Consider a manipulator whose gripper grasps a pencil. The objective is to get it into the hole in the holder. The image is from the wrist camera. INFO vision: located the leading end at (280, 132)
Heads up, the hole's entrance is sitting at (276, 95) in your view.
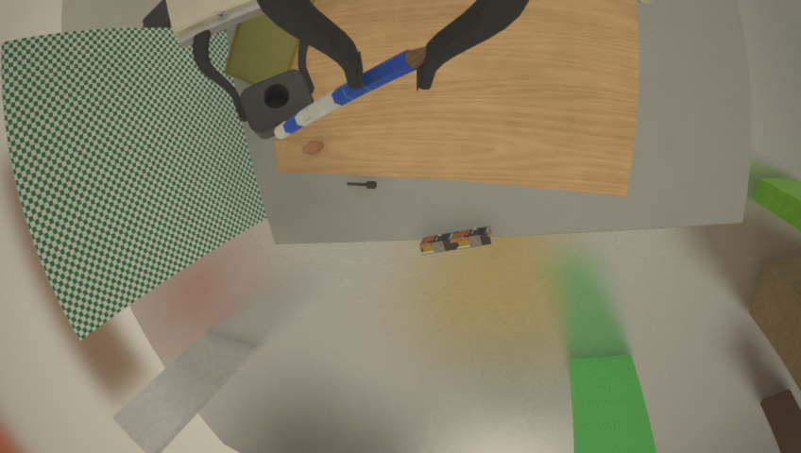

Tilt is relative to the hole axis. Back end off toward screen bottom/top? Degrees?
Toward screen top, 8°
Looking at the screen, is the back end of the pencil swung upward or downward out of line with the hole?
upward
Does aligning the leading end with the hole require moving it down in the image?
no
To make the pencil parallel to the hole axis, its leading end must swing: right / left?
right
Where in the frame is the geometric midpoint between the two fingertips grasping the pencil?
(389, 79)
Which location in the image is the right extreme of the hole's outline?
(289, 95)
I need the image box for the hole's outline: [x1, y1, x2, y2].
[263, 83, 289, 108]
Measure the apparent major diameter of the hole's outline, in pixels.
26 px
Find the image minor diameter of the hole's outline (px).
24 px
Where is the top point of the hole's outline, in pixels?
(276, 83)
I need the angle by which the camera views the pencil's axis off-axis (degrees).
30°
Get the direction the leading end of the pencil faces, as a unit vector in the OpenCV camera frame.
[-0.72, 0.04, 0.69]
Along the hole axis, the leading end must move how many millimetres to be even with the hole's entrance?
Can't tell exactly at this size: about 0 to 9 mm. A closer look would help.
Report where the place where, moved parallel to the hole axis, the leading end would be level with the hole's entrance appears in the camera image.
(280, 133)
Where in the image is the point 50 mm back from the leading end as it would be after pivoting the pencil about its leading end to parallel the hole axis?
(274, 118)
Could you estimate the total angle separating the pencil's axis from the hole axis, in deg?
30°
